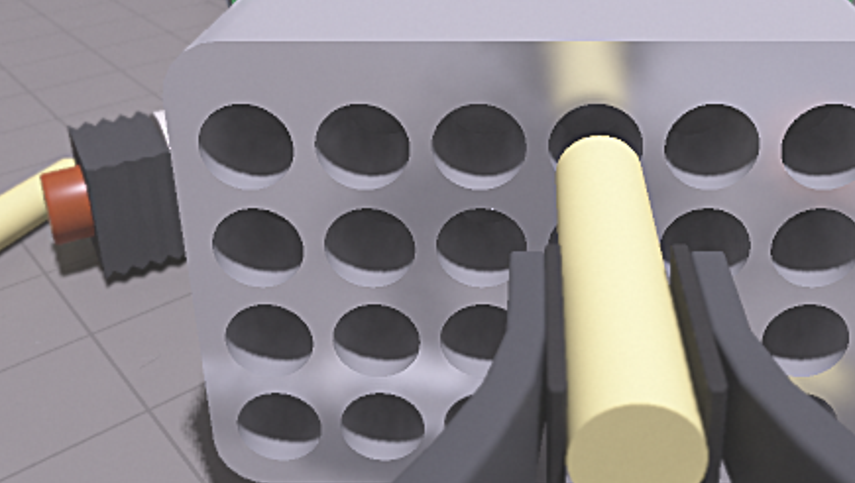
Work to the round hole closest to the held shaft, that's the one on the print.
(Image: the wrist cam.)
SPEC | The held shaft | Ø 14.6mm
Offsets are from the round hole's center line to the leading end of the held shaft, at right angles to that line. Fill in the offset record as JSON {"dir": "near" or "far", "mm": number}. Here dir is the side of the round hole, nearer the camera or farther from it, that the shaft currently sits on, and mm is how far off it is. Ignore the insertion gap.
{"dir": "far", "mm": 0.8}
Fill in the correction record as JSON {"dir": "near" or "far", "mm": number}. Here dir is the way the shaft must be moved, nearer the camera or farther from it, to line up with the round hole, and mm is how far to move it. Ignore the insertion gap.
{"dir": "near", "mm": 0.8}
